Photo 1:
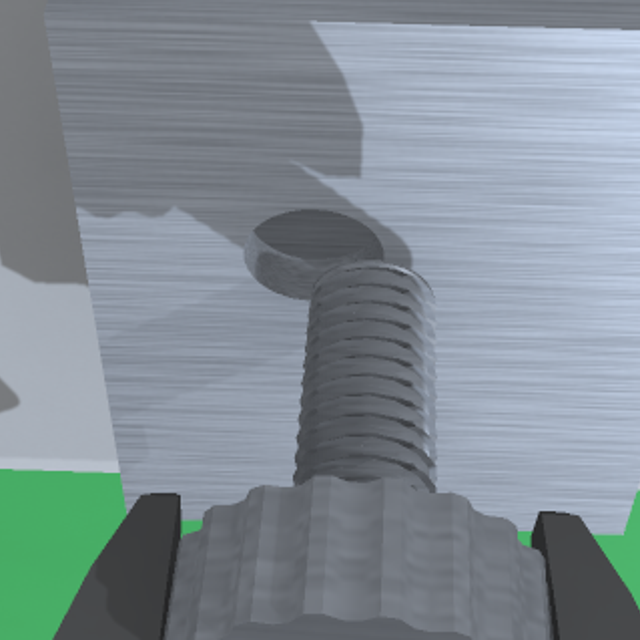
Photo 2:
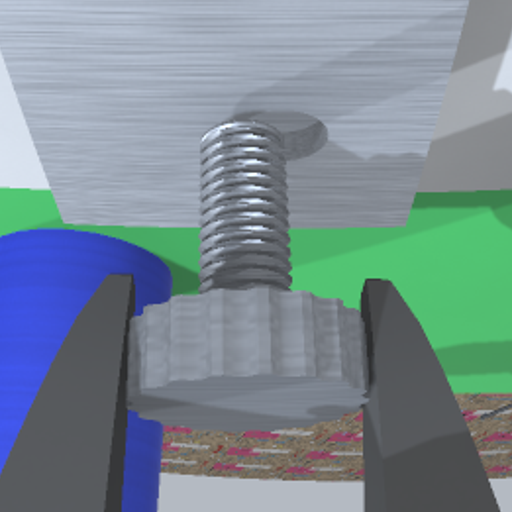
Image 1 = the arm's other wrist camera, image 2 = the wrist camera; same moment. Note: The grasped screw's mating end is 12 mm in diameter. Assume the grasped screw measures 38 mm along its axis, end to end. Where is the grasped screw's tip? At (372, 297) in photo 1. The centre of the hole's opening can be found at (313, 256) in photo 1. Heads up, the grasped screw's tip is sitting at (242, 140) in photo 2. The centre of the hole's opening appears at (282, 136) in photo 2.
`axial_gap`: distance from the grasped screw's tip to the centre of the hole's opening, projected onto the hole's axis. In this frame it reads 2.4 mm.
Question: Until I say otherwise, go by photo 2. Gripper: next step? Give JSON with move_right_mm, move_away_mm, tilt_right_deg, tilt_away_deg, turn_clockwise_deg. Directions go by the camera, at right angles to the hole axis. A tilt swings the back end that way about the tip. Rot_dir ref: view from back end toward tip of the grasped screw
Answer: {"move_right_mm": 5.6, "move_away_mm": 2.7, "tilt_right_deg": -2, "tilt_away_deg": -1, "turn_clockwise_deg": 0}
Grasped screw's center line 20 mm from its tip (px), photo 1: (364, 491)
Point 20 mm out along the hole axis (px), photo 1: (305, 448)
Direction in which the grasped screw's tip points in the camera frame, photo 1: [0.07, -0.63, 0.77]
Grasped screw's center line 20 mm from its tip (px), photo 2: (245, 274)
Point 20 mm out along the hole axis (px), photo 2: (283, 264)
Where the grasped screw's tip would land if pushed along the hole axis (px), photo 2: (242, 126)
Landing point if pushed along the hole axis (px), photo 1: (372, 277)
